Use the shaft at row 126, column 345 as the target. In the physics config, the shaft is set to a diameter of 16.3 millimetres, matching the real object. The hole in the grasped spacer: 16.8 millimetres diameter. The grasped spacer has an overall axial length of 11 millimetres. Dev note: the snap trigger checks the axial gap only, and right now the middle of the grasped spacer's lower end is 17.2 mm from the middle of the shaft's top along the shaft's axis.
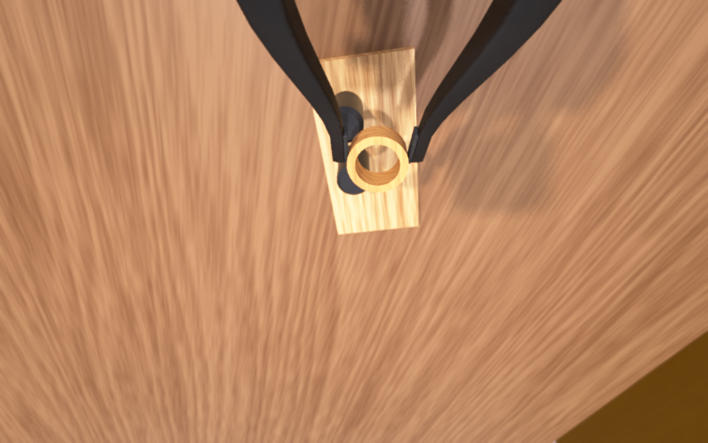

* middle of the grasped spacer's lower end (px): [377, 153]
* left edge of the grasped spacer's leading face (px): [349, 153]
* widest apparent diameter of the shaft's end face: 29 px
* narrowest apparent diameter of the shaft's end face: 28 px
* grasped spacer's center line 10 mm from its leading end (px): [377, 165]
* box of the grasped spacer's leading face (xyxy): [349, 125, 406, 179]
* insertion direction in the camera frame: [0.00, -0.59, 0.81]
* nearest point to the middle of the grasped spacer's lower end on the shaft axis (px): [343, 142]
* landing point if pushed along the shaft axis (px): [375, 136]

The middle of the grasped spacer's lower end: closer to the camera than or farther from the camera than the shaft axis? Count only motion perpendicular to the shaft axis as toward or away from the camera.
farther
